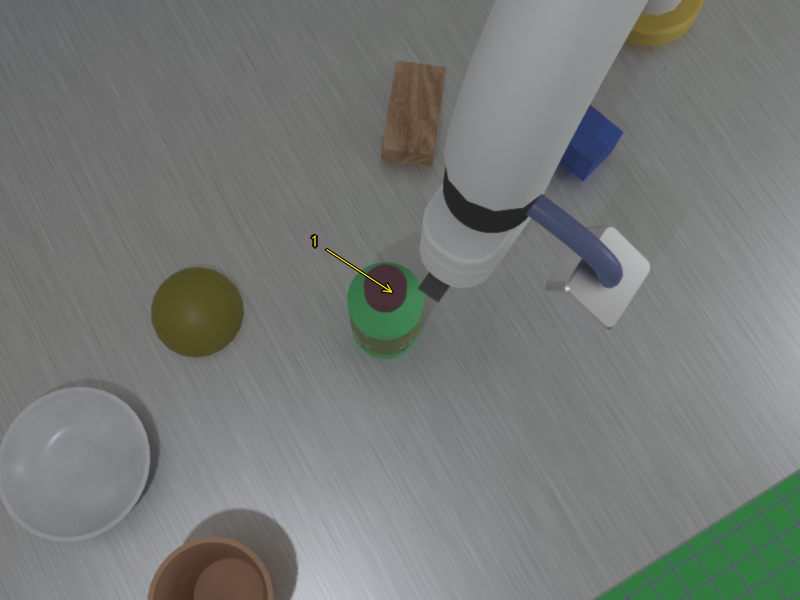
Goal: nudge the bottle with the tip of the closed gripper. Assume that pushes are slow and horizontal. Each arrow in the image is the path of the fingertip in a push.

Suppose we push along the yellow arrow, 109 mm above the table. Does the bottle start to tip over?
Yes
